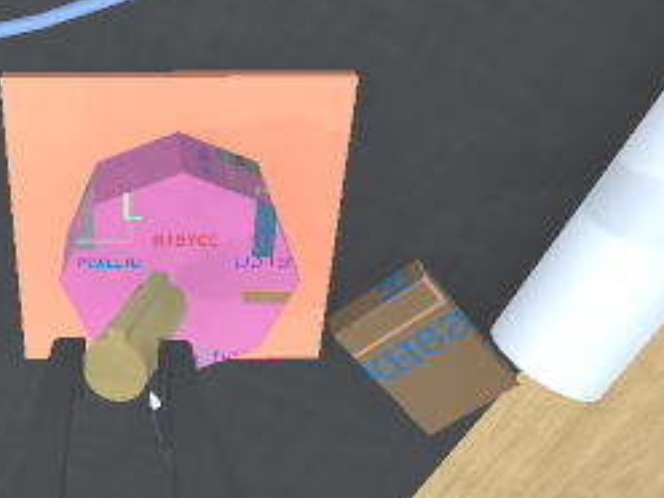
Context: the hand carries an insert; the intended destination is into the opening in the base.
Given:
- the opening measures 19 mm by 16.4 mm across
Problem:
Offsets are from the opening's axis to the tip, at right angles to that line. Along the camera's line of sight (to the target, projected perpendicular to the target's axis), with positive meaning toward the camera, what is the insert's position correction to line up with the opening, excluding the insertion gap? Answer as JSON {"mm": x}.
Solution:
{"mm": -7}

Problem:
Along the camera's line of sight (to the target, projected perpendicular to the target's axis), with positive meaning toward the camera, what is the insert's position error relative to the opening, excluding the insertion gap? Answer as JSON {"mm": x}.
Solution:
{"mm": 7}

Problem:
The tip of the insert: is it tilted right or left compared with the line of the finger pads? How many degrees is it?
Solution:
17.9° right

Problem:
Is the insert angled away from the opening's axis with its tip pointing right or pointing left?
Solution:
right

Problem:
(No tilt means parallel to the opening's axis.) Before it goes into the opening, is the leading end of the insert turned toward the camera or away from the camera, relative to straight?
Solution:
away

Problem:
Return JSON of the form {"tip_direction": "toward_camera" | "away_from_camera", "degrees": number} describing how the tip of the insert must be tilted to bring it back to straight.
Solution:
{"tip_direction": "toward_camera", "degrees": 13.1}

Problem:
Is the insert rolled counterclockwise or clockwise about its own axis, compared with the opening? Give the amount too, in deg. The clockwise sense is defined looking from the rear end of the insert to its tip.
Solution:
1.6° clockwise
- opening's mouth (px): (157, 301)
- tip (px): (159, 306)
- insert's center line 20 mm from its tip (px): (138, 335)
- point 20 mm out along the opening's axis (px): (159, 342)
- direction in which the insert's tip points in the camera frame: [0.30, -0.28, 0.91]
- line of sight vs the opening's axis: 35.2°
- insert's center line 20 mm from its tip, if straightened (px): (161, 351)
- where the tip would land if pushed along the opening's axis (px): (158, 281)
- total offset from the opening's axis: 7 mm
